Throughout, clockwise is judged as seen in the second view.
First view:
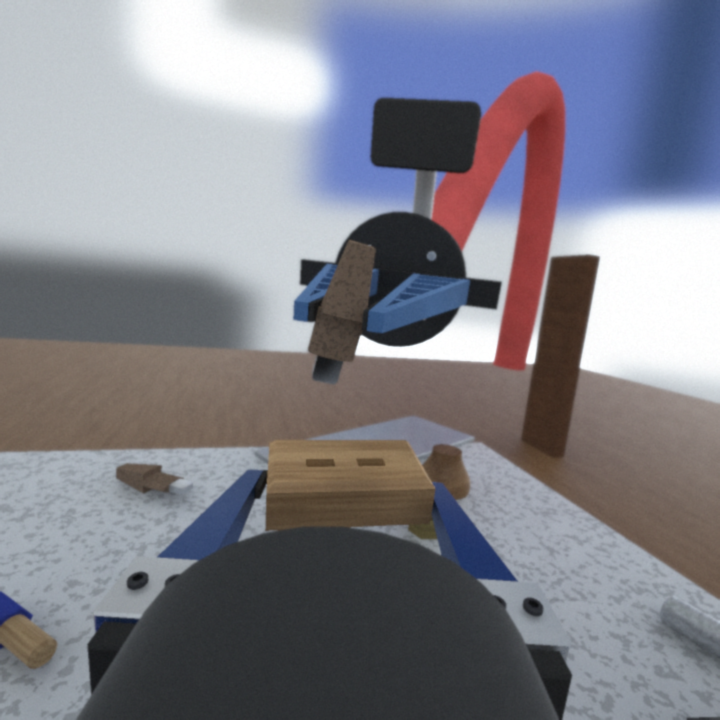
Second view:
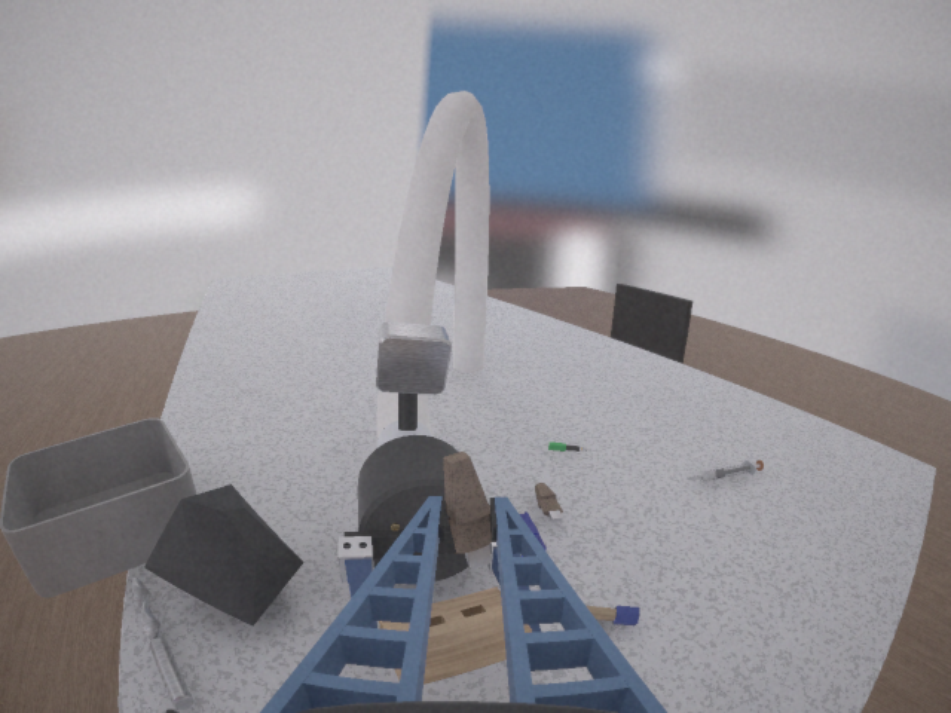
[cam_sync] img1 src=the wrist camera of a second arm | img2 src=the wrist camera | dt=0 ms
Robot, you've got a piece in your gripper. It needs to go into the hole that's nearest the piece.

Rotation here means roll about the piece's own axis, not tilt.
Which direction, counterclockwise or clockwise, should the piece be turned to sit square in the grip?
clockwise

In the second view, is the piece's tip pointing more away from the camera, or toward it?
away

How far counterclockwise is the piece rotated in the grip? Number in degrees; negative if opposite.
22.2
